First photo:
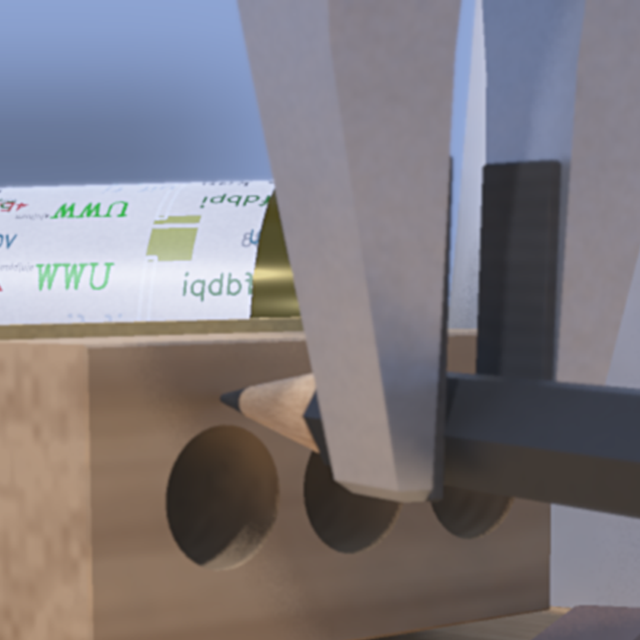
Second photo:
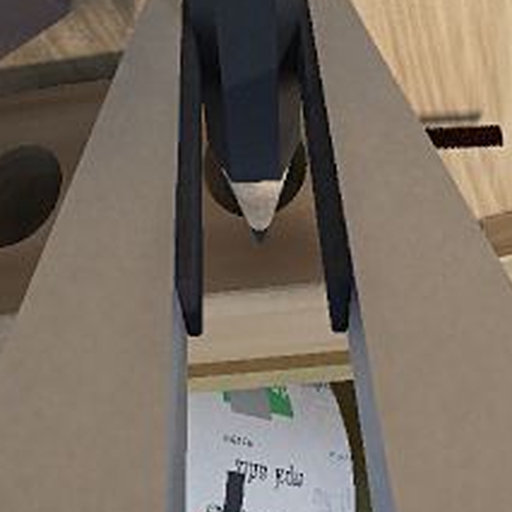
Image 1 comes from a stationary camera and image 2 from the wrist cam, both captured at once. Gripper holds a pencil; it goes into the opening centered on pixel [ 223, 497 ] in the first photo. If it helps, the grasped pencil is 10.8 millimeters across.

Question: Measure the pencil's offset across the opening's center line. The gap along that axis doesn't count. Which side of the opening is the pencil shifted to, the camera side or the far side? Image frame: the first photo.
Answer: The camera side, 1.4 mm.

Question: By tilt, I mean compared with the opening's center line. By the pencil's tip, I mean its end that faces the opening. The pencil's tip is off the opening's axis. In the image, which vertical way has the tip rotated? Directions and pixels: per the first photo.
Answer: Up

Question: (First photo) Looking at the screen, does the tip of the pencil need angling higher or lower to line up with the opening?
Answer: Lower

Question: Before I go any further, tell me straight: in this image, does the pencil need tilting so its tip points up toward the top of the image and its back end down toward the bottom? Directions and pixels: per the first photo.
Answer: No

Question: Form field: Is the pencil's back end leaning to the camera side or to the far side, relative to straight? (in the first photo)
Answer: The back end leans 8° to the camera side.

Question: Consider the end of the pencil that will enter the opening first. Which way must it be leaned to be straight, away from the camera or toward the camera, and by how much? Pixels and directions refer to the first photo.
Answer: Toward the camera, 8°

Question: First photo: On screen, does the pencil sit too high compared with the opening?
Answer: Yes
